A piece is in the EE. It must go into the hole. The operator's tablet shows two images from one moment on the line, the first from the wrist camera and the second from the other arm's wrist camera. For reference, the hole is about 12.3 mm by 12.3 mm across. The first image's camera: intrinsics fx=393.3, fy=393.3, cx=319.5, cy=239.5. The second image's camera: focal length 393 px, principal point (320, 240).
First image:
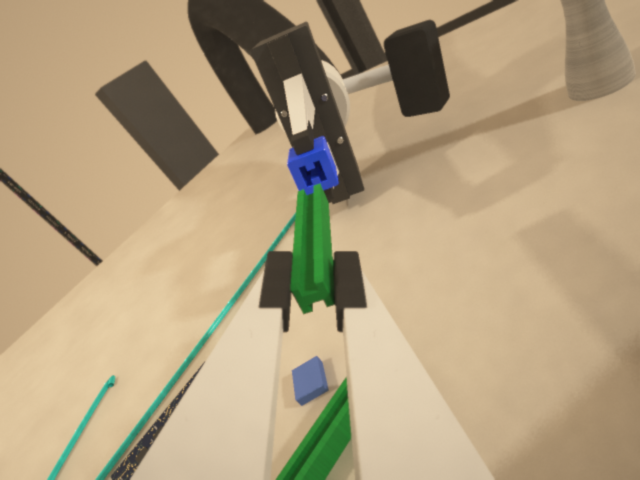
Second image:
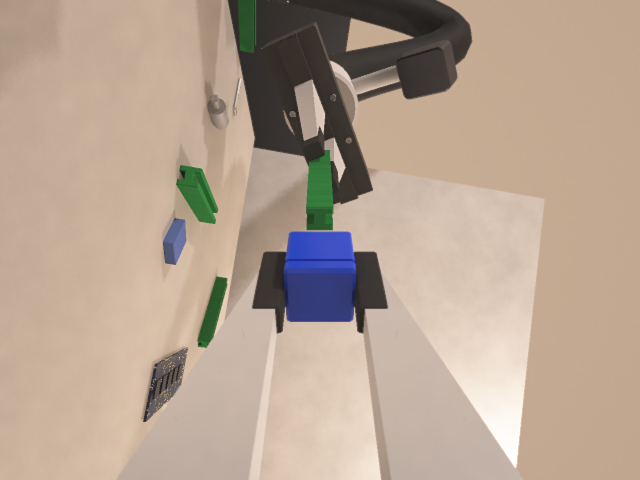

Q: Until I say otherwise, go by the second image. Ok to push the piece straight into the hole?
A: Yes. It's lined up and straight, so slide it straight in.
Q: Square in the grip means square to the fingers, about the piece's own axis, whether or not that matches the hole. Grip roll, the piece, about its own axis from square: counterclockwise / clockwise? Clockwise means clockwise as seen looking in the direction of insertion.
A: counterclockwise
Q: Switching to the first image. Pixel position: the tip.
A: (313, 197)
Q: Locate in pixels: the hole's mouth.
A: (313, 174)
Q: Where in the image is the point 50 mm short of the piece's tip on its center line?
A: (313, 253)
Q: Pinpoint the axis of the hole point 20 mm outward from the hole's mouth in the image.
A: (313, 189)
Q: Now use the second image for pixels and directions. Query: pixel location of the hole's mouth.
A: (320, 257)
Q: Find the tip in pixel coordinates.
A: (319, 219)
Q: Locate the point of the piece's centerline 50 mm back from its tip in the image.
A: (319, 176)
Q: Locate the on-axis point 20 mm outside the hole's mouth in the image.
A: (320, 230)
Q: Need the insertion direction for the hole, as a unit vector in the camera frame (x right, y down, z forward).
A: [0.00, 0.53, -0.85]
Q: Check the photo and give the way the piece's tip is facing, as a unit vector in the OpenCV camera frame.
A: [0.00, 0.52, -0.85]
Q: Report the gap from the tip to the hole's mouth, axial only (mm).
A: 29 mm
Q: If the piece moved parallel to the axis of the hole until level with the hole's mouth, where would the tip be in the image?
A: (319, 257)
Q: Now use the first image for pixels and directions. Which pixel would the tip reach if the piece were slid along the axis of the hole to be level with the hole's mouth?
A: (313, 174)
